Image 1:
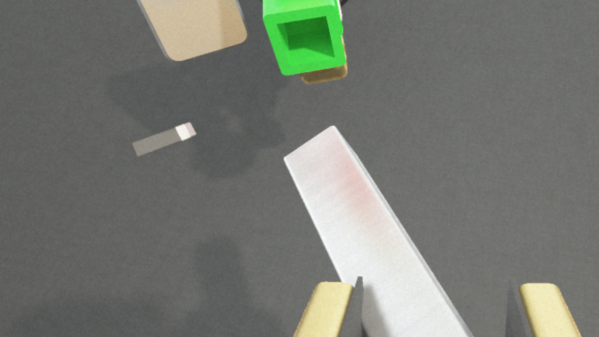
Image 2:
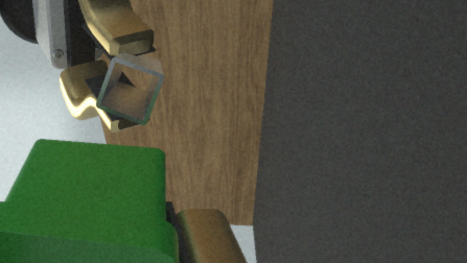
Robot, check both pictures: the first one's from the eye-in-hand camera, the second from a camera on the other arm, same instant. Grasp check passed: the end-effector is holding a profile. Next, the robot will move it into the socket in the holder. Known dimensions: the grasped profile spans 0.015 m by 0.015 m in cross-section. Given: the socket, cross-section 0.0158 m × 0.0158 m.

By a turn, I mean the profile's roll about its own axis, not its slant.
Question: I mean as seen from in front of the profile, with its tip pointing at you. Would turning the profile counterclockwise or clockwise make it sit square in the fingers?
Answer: counterclockwise
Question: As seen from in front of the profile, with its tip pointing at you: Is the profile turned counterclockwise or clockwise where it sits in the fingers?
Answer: clockwise
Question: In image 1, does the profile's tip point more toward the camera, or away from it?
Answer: away
